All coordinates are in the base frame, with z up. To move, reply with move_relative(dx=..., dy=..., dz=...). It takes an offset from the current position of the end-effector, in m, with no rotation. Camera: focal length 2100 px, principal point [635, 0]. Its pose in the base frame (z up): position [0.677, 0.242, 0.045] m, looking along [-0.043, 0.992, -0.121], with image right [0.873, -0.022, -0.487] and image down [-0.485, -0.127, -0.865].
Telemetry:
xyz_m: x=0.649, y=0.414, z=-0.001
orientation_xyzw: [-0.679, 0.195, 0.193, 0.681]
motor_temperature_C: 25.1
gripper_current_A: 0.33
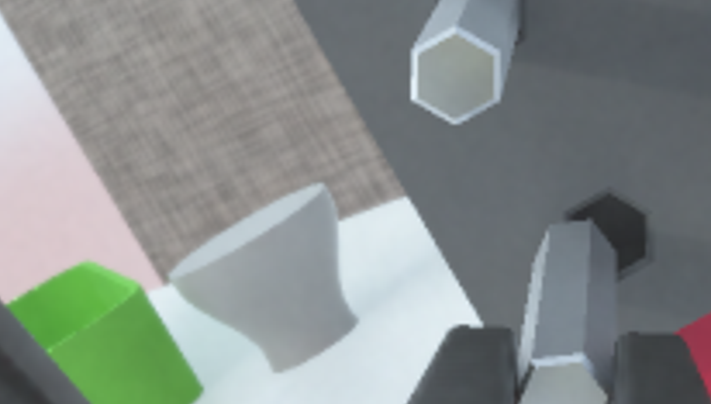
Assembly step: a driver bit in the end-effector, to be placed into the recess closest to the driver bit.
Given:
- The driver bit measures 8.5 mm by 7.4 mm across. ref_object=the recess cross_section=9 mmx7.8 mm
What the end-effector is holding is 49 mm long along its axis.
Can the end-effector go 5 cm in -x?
move_relative(dx=-0.050, dy=0.000, dz=0.000)

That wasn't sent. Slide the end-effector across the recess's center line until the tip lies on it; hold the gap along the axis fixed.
move_relative(dx=0.004, dy=0.000, dz=0.000)
